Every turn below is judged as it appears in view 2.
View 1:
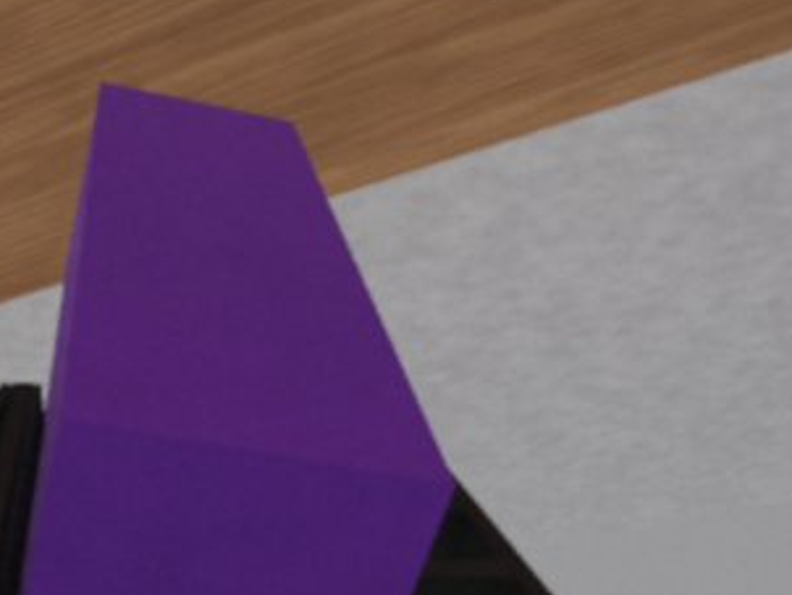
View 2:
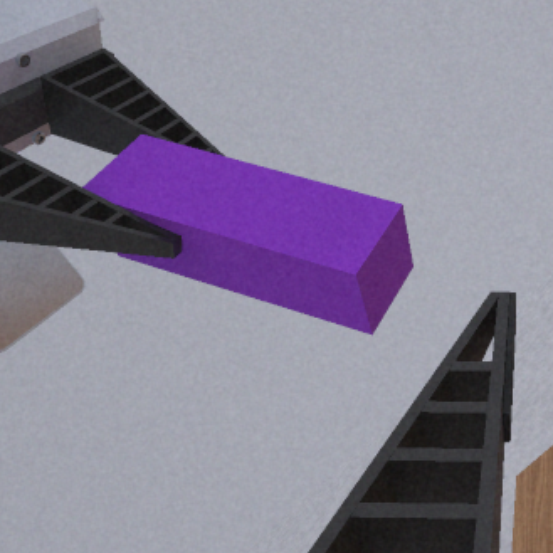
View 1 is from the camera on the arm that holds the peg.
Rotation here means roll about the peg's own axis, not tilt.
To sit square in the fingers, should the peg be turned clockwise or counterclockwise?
Clockwise
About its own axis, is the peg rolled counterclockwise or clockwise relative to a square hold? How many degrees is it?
12.3° counterclockwise
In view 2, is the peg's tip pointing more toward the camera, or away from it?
Toward
